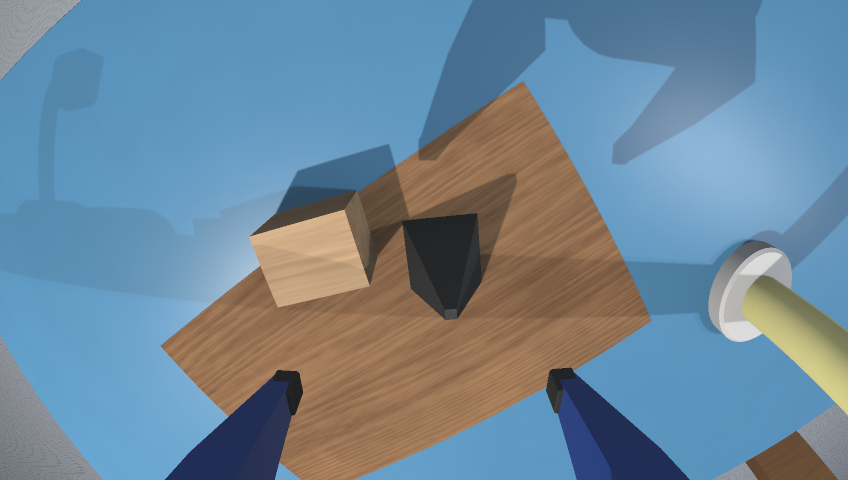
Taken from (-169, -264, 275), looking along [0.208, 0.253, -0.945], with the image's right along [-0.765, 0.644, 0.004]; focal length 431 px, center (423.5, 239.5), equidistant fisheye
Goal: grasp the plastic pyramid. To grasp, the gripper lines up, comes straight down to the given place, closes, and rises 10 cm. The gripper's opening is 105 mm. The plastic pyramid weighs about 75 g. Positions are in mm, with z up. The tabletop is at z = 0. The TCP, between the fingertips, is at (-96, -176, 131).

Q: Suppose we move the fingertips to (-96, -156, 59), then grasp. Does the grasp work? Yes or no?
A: No

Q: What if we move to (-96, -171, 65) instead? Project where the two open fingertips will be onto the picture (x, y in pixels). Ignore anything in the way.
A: (336, 317) and (523, 315)

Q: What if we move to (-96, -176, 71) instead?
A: (327, 315) and (520, 314)

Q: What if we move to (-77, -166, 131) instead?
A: (291, 415) and (523, 416)

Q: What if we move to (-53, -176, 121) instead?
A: (251, 409) and (464, 416)

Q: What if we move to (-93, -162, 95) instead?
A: (333, 360) and (538, 358)

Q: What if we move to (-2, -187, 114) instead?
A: (193, 424) and (373, 440)

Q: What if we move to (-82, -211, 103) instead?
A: (245, 313) and (465, 316)

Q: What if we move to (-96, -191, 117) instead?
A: (286, 343) and (522, 342)
